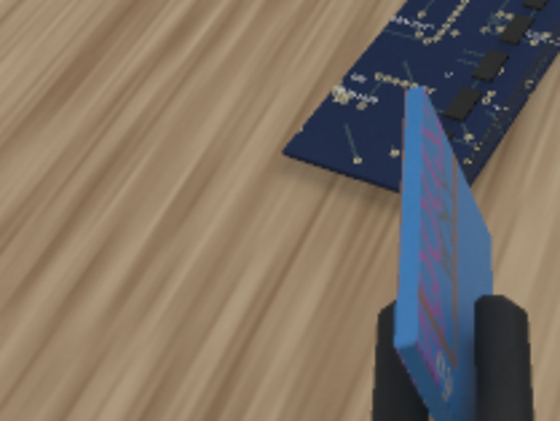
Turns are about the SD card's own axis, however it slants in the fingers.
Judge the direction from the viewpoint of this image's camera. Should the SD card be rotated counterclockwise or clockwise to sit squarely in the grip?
Clockwise
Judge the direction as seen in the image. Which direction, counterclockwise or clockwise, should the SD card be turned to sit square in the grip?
Clockwise
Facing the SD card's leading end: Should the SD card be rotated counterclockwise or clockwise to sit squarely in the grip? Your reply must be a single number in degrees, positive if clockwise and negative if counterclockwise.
-18.4
